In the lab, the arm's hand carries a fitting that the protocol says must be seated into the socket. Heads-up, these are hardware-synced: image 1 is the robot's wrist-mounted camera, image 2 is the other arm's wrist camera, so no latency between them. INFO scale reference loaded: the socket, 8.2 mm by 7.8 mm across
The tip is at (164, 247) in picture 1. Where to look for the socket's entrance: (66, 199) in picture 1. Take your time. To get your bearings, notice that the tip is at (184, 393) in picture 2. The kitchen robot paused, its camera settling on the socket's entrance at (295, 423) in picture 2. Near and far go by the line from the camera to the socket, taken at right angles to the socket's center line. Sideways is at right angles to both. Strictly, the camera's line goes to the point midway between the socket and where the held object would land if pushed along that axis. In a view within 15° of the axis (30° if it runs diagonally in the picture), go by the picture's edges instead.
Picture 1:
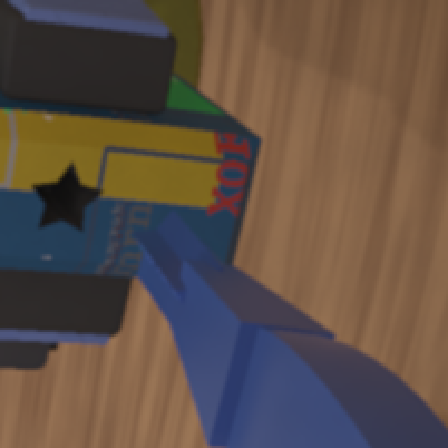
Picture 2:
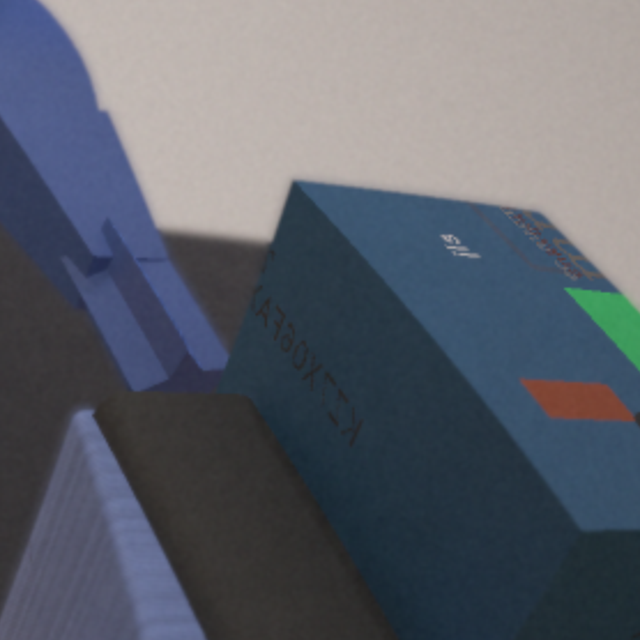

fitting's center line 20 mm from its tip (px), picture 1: (231, 335)
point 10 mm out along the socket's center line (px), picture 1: (97, 237)
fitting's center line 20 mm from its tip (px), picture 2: (81, 217)
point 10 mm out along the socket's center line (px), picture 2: (226, 324)
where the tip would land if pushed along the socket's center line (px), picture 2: (254, 509)
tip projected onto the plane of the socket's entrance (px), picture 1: (124, 203)
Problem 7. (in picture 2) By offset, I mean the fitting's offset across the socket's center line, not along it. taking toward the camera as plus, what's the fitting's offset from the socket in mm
-4 mm
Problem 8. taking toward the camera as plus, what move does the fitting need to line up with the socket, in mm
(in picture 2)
+4 mm
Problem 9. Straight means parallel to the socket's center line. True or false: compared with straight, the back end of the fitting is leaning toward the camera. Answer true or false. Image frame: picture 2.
true
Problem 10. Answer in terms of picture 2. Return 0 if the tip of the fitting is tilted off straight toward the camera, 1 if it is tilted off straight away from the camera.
1
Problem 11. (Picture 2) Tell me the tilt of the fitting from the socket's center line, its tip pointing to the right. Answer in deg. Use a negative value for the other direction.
-2.7
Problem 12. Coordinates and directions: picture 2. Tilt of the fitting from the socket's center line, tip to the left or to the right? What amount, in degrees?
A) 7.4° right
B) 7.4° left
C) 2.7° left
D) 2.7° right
C
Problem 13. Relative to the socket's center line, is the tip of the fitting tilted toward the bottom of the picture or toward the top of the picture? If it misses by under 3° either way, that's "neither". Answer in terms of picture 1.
neither
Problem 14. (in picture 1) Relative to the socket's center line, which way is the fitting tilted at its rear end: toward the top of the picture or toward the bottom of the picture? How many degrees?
1.5° up
